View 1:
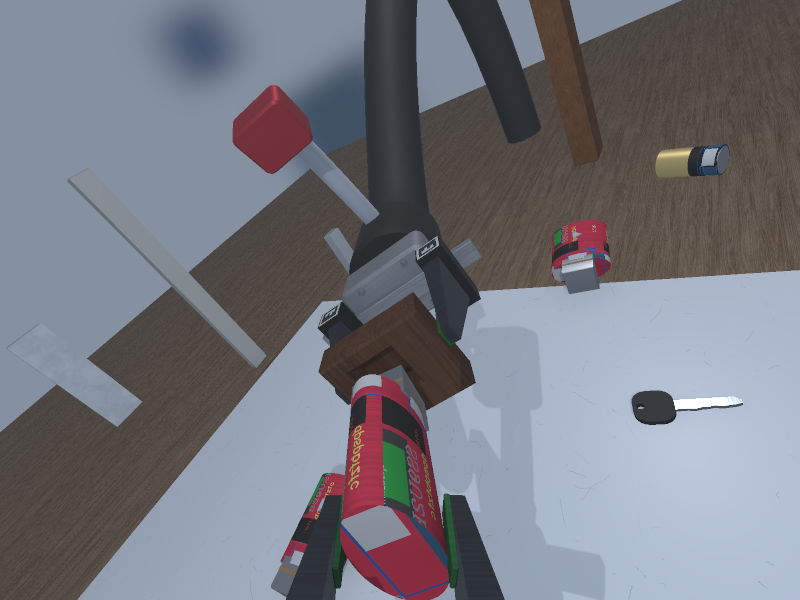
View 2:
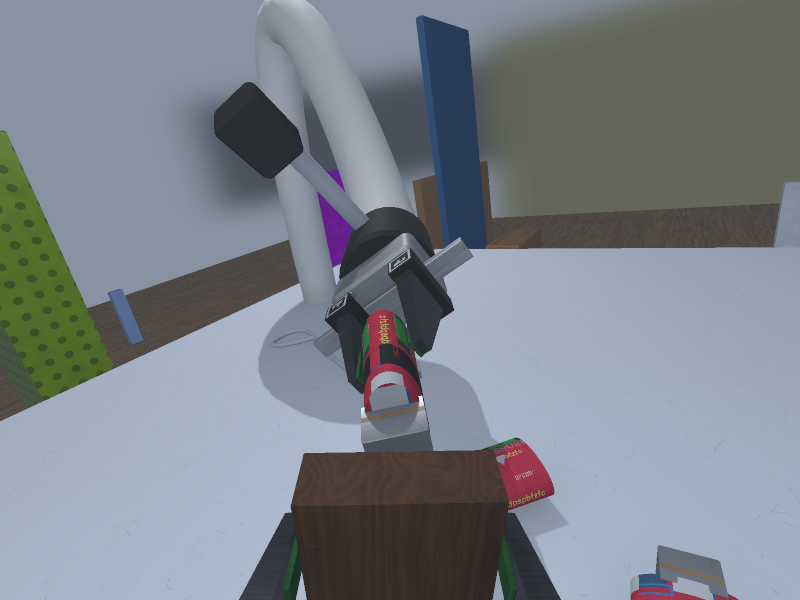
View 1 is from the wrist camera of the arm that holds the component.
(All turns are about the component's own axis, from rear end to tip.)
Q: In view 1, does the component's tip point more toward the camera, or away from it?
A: away
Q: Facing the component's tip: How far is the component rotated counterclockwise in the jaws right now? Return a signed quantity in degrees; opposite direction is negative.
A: -27
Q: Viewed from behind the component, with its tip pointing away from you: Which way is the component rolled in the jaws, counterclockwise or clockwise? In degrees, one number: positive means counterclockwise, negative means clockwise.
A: 27
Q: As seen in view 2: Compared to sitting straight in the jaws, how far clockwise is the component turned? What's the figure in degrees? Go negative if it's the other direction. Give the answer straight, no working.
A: 27
